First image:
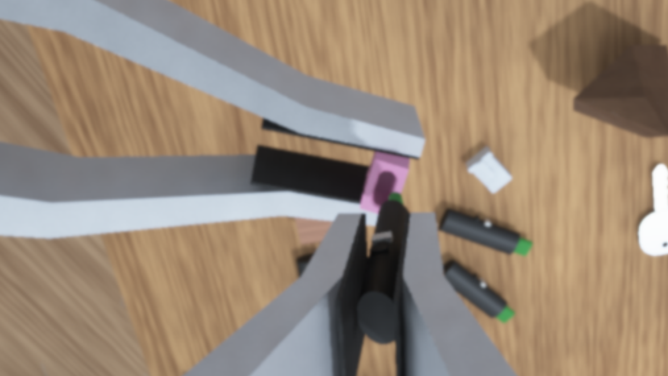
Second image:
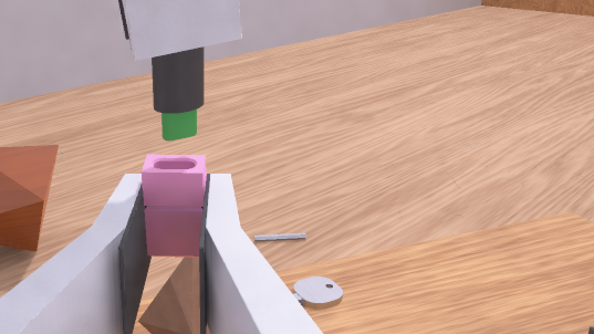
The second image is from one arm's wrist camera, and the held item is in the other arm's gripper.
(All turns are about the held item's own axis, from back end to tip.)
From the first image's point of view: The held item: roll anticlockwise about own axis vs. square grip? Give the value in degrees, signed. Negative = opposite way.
11

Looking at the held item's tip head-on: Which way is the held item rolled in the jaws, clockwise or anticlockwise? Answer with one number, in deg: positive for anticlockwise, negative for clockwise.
-11

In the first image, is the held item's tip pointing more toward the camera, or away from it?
Away

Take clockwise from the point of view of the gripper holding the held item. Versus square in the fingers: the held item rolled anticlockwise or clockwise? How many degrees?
Anticlockwise, 11°

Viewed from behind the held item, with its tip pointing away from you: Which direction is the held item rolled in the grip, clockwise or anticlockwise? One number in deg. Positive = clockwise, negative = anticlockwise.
-11
